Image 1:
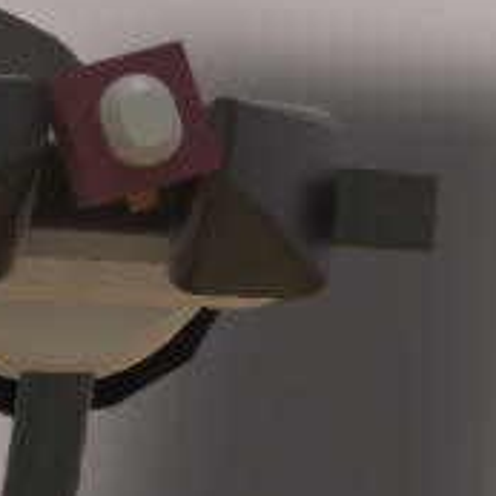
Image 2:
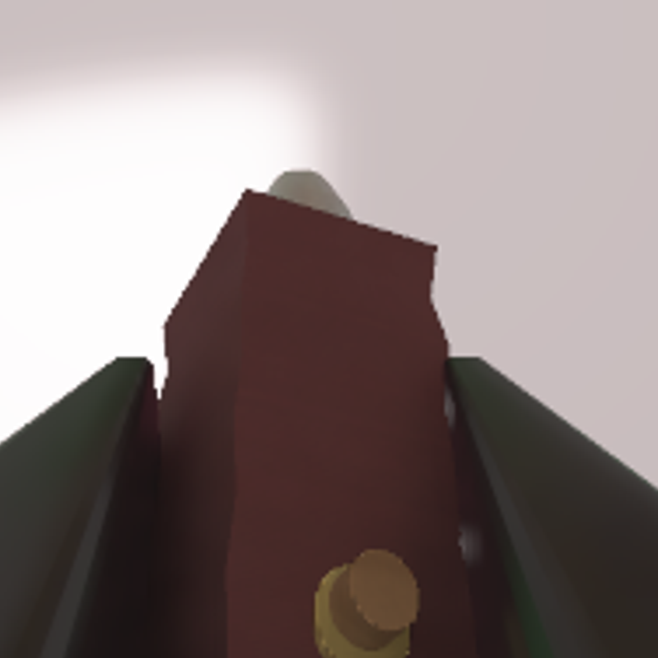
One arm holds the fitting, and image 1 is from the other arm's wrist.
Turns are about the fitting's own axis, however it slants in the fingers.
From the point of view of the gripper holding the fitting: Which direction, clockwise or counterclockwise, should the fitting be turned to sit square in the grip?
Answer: Counterclockwise
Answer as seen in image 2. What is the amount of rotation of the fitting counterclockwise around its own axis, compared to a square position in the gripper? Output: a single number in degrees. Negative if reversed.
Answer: -24
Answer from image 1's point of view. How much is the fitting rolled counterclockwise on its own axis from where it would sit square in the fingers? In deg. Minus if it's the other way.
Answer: 24
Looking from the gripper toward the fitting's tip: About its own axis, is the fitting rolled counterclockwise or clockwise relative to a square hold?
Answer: Clockwise
